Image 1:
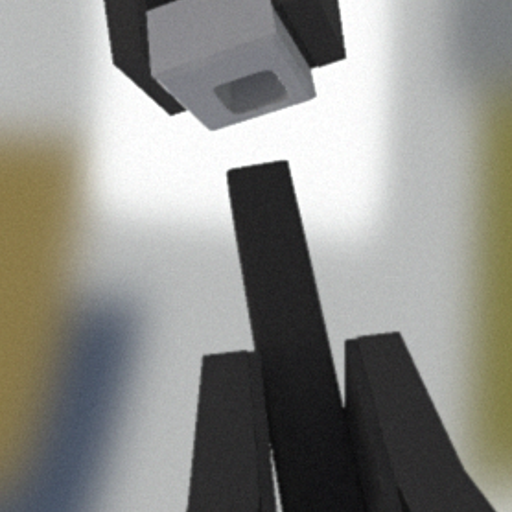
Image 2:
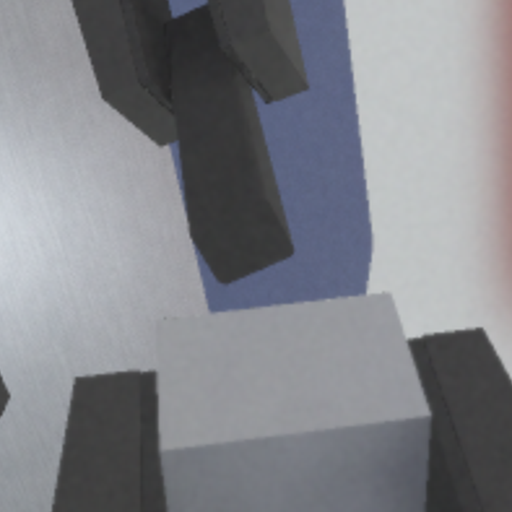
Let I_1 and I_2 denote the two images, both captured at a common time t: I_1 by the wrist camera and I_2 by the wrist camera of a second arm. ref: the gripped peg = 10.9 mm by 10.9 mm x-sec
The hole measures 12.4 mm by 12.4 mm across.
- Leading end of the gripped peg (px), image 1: (257, 176)
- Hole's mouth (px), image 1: (252, 93)
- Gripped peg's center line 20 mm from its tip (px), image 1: (279, 290)
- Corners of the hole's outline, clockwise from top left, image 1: (210, 88), (271, 68), (292, 98), (235, 116)
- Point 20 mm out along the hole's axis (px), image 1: (267, 187)
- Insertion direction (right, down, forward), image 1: [-0.15, -0.84, 0.52]
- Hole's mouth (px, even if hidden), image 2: (261, 396)
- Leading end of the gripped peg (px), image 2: (242, 242)
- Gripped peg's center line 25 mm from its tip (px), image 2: (220, 128)
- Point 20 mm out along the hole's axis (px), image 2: (242, 265)
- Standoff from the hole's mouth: 19.6 mm
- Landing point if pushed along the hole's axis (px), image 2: (261, 368)
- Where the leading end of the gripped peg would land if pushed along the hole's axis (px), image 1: (243, 83)
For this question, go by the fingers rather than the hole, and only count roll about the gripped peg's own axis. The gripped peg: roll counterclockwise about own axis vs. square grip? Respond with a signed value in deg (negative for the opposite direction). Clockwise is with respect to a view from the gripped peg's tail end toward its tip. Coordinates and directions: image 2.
0
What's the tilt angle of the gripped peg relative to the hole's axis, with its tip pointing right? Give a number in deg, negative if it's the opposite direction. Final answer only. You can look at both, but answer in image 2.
2
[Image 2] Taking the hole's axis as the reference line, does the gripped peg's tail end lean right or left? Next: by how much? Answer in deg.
2° left
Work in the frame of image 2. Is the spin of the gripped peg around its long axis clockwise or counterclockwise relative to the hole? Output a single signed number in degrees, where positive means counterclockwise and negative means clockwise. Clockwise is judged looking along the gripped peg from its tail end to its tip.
-21
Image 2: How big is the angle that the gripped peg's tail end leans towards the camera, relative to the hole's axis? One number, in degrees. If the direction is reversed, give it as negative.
-1
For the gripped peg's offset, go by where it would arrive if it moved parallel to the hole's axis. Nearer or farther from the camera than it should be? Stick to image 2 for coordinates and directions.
nearer
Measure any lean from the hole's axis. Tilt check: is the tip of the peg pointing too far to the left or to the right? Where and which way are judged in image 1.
left
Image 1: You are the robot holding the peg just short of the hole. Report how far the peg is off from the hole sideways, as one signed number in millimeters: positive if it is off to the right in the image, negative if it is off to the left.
-1.4 mm
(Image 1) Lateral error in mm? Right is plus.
-1.4 mm
